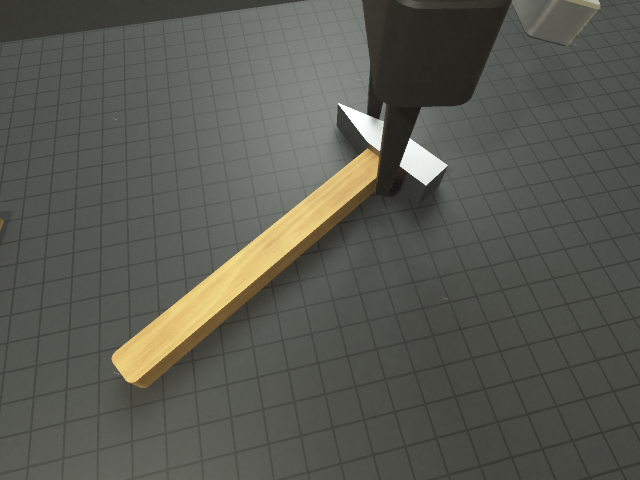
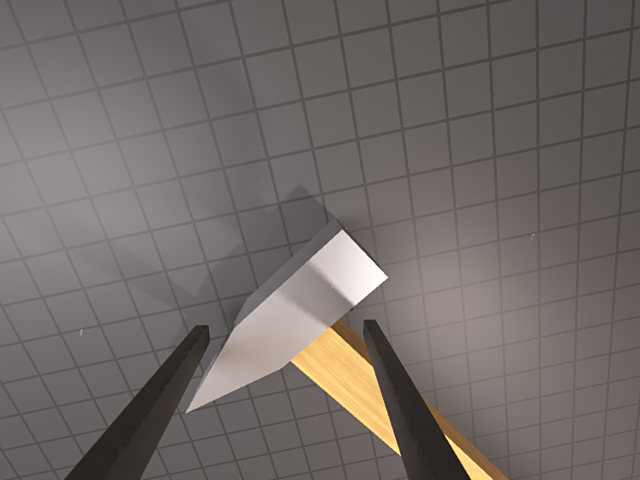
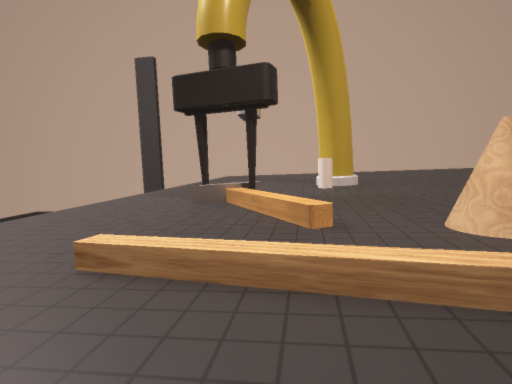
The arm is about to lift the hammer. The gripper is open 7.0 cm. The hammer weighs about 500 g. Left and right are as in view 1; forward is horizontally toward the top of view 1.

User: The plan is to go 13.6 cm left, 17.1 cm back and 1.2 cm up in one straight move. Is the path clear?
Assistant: No.
